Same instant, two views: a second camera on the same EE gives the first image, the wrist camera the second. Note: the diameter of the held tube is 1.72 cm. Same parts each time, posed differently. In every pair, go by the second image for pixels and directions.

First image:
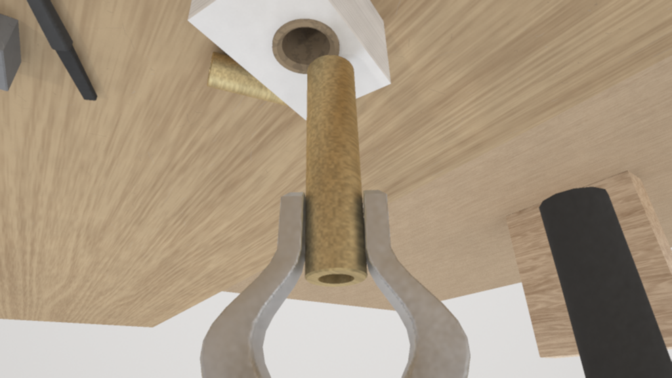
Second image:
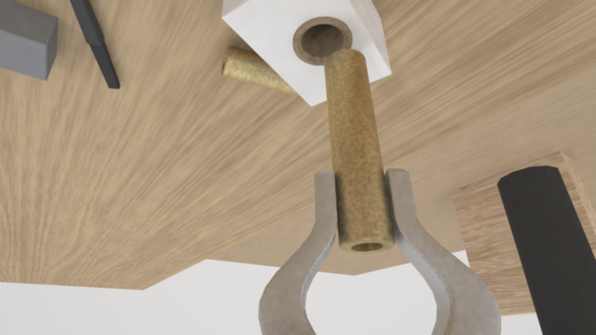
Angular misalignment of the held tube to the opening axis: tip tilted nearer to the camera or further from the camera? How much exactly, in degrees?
1° further
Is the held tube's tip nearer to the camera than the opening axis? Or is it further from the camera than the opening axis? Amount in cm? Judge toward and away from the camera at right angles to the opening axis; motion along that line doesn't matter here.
0.41 cm further
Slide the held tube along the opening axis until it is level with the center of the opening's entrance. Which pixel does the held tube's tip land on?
(343, 49)

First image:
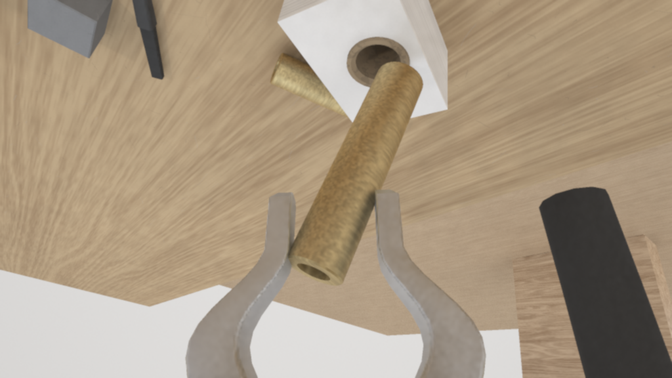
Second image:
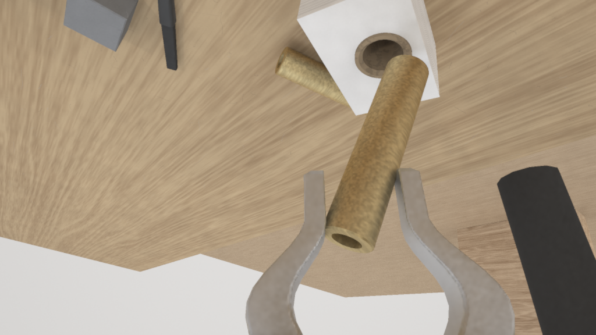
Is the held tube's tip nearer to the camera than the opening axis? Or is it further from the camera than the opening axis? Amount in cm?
0.50 cm nearer
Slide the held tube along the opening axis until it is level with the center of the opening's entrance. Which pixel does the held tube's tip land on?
(406, 47)

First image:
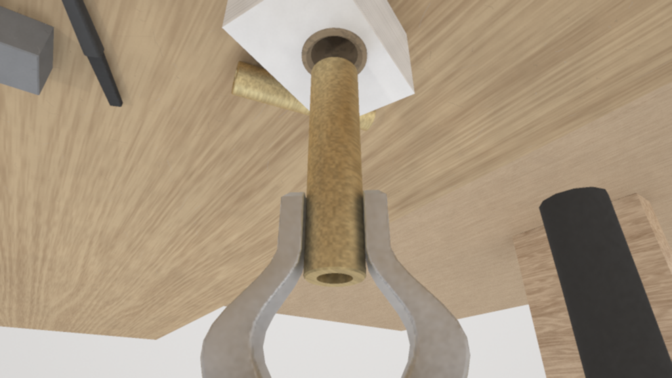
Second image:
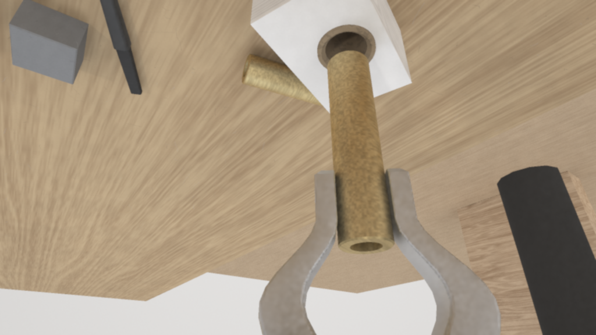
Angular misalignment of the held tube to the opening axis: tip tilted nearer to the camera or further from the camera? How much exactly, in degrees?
0°
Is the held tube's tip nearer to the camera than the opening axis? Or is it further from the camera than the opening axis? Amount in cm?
0.00 cm
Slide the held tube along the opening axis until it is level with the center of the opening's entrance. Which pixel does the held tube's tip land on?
(346, 52)
